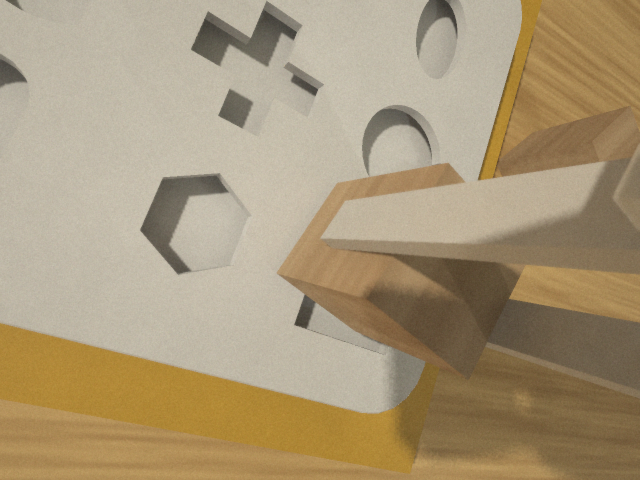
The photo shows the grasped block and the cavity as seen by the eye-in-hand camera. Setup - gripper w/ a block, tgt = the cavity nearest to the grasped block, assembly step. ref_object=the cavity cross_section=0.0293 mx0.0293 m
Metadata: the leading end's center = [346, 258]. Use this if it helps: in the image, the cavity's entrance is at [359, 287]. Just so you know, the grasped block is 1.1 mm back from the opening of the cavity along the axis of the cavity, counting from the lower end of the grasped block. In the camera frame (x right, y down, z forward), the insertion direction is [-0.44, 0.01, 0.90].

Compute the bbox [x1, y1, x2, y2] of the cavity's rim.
[293, 215, 416, 355]
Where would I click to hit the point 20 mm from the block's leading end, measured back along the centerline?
[394, 265]
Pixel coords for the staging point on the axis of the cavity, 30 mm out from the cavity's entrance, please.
[439, 301]
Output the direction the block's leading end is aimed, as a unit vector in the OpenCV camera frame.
[-0.46, -0.03, 0.89]
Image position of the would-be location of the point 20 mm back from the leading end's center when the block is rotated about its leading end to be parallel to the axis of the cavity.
[392, 261]
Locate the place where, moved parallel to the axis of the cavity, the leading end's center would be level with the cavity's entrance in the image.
[344, 258]
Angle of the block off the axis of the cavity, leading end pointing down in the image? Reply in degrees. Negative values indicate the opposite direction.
-2
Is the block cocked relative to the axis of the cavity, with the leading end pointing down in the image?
No
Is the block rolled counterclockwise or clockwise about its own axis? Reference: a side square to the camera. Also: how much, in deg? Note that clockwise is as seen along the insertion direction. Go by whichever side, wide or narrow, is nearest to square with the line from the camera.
28° clockwise
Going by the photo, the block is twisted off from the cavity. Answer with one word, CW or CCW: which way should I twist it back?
CCW
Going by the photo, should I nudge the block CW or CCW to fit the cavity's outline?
Nudge it 14° CCW.
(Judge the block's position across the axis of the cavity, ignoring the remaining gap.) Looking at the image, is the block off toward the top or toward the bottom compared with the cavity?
It's off toward the top of the image.
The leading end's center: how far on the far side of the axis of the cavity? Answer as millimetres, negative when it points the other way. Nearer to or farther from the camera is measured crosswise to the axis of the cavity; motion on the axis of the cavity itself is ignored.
-5.7
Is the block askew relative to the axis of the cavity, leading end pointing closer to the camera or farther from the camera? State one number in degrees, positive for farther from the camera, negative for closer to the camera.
-1
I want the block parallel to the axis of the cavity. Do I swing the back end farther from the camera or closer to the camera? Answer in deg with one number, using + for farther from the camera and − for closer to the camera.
-1
